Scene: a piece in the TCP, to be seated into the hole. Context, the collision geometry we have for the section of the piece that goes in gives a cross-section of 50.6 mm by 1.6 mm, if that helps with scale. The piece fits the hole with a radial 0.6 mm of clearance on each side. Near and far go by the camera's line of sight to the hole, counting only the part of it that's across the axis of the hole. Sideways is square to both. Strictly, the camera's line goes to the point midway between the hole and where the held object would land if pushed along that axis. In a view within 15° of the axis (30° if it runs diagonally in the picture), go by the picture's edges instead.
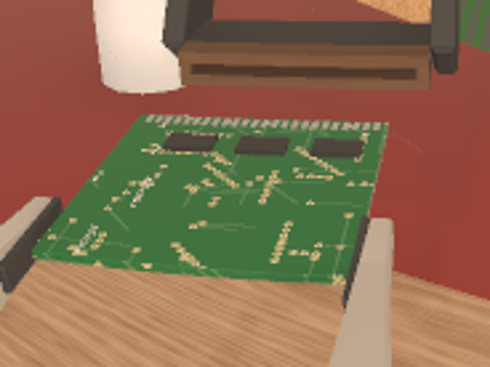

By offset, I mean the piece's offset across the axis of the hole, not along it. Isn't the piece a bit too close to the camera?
No
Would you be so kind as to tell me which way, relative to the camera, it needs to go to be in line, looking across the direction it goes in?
Toward the camera
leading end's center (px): [261, 122]
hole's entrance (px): [300, 72]
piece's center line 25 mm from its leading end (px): [229, 182]
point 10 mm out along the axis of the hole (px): [291, 89]
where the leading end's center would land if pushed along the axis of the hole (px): [287, 73]
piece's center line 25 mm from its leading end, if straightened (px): [229, 182]
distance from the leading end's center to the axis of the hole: 3 mm
